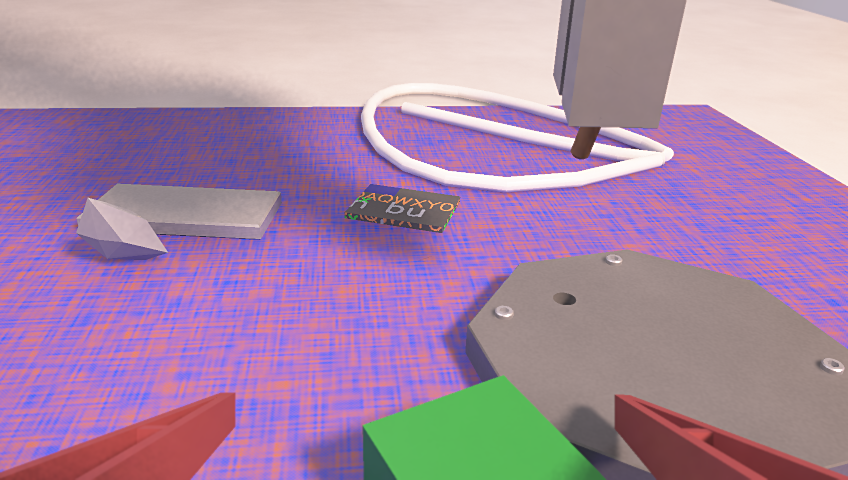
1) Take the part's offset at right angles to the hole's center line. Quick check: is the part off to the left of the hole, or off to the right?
It's off to the left.
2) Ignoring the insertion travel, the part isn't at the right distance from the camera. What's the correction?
Bring it closer to the camera.
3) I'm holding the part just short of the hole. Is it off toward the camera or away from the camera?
It's off away from the camera.
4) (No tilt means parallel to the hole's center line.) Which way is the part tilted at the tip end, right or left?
Left
